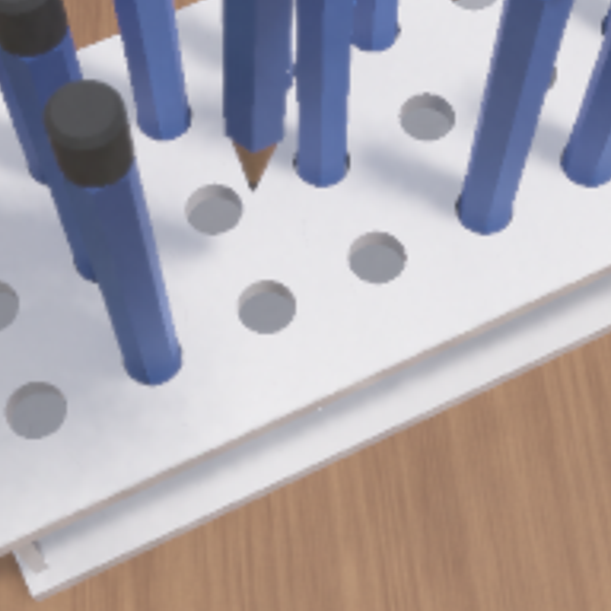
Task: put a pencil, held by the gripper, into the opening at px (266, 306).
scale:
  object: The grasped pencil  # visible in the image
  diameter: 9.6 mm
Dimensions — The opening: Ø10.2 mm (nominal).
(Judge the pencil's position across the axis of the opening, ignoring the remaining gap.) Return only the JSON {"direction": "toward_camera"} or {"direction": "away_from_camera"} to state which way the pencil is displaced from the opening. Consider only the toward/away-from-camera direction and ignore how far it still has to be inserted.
{"direction": "away_from_camera"}

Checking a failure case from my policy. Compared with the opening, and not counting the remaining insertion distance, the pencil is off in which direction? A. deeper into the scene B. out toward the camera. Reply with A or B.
A

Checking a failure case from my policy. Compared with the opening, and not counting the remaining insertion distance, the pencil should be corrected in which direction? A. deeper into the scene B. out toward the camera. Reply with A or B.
B

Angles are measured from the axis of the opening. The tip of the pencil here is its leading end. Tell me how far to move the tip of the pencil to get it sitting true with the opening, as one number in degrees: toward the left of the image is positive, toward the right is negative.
-2.8°

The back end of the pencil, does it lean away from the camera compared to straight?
No

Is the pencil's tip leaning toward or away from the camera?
It's leaning away from the camera.

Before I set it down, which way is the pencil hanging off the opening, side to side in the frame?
Left
